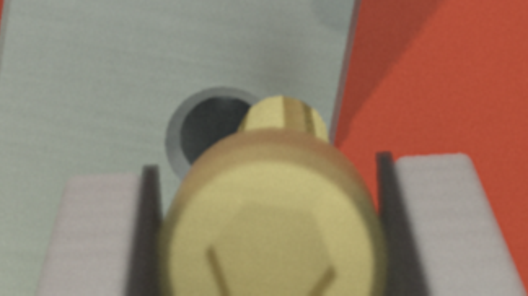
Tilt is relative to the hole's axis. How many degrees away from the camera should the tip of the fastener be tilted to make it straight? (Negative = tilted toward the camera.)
-12°
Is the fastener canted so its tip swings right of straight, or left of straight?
Right
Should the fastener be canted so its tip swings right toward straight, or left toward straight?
Left
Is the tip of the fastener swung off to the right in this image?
Yes.
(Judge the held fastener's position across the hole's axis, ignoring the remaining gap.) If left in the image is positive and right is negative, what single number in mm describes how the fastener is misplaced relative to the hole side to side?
-8.1 mm
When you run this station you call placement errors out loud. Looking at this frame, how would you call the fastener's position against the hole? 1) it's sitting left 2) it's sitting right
2
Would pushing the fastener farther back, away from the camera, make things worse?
No
